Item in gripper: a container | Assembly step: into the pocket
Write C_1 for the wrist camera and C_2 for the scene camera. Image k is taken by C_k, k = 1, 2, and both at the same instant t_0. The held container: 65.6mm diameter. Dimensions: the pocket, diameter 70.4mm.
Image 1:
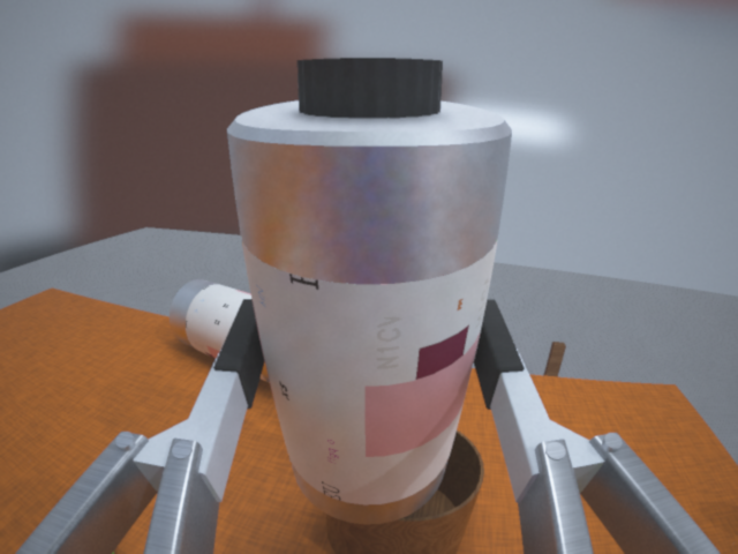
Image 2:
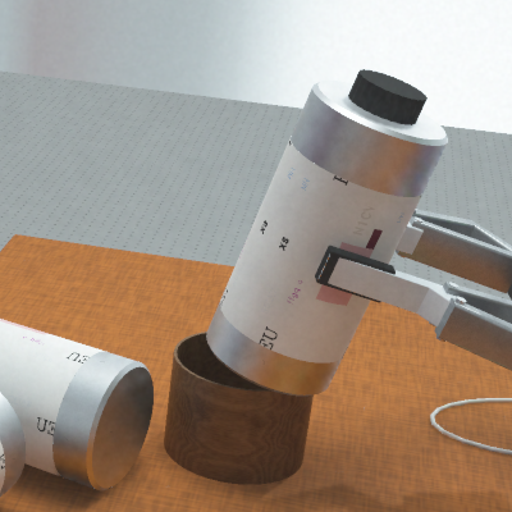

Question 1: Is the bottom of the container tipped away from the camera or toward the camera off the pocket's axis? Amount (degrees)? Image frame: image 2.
away, 1 degree
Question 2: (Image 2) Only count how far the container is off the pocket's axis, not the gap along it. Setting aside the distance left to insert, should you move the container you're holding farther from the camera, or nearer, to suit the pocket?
Farther
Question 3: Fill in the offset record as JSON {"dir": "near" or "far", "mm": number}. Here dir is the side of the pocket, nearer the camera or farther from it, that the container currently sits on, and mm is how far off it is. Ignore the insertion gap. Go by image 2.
{"dir": "near", "mm": 16.2}
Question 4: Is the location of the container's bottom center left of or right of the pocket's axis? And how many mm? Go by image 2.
right, 10.6 mm
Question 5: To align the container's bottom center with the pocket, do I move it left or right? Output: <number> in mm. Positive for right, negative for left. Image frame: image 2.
-10.6
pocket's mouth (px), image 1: (406, 459)
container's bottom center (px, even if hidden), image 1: (368, 457)
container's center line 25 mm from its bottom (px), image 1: (368, 423)
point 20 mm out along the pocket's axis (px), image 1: (411, 427)
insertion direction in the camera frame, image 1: [-0.06, 0.95, 0.29]
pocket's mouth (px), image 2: (245, 359)
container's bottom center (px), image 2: (266, 360)
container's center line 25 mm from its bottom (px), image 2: (286, 318)
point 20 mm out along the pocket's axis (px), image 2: (250, 323)
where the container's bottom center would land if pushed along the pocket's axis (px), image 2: (264, 375)
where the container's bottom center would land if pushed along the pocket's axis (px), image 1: (367, 470)
